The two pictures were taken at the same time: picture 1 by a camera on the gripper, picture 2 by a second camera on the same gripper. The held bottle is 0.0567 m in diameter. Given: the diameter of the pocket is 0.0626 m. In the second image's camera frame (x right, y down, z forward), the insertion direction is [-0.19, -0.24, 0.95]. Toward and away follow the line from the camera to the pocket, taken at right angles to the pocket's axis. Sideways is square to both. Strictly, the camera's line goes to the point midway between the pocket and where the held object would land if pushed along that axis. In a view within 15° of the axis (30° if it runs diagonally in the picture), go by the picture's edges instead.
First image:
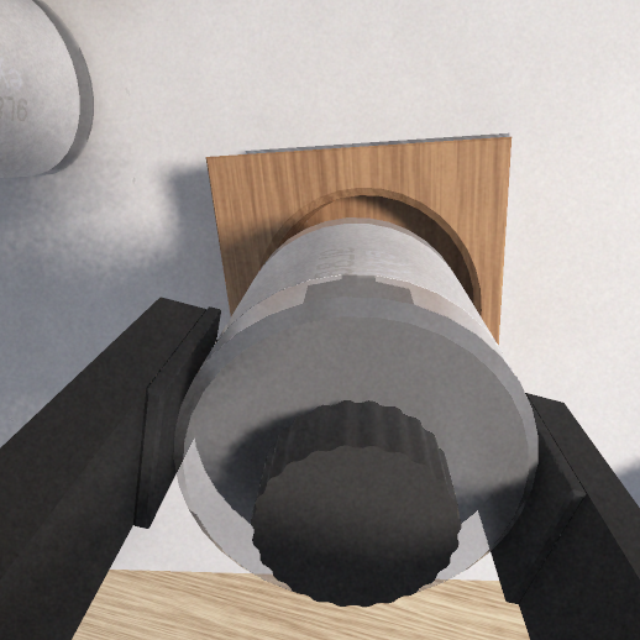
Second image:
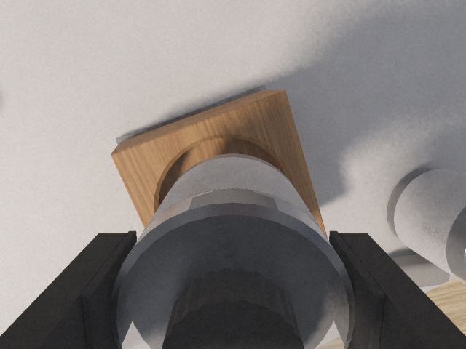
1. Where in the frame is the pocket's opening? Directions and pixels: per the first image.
(364, 311)

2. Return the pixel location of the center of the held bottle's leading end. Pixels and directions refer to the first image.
(355, 331)

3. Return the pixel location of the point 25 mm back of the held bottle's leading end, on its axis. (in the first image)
(355, 370)

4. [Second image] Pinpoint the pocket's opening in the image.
(226, 205)

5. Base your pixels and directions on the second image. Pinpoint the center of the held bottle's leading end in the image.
(233, 220)

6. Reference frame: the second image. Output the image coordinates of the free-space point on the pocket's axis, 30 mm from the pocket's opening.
(240, 230)

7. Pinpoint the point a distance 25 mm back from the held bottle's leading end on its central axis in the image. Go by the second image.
(233, 246)

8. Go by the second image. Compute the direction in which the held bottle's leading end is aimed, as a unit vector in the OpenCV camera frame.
[0.00, -0.23, 0.97]

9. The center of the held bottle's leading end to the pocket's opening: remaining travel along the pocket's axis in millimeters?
19.5 mm

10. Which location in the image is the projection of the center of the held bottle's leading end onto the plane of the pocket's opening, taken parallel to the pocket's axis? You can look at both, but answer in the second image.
(225, 205)

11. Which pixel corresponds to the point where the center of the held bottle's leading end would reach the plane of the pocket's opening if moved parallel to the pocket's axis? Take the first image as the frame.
(367, 312)

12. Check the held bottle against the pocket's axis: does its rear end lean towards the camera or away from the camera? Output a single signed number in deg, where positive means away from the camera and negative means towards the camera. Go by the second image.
-6

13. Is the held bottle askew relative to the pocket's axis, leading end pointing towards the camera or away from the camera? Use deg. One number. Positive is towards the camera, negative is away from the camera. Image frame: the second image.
-6

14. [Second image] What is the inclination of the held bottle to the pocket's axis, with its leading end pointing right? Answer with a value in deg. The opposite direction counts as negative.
+9

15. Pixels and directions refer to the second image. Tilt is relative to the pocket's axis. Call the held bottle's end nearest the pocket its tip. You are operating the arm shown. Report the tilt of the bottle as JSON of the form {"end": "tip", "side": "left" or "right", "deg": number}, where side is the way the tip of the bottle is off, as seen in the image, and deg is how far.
{"end": "tip", "side": "right", "deg": 9}

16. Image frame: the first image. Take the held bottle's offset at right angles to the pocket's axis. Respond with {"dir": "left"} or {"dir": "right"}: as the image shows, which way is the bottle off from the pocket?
{"dir": "right"}

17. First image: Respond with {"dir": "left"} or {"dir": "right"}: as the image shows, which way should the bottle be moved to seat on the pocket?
{"dir": "left"}
